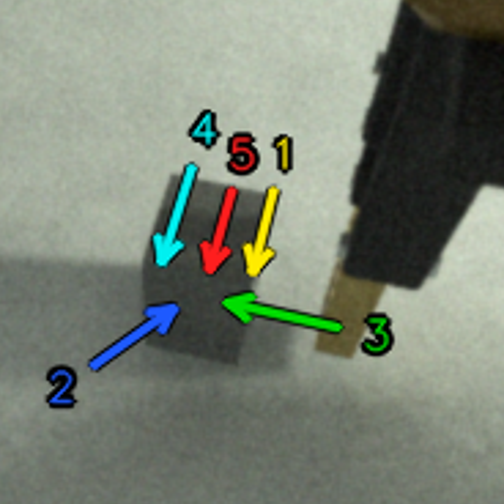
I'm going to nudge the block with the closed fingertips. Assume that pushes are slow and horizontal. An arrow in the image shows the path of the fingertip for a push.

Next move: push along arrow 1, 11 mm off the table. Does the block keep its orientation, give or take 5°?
No.
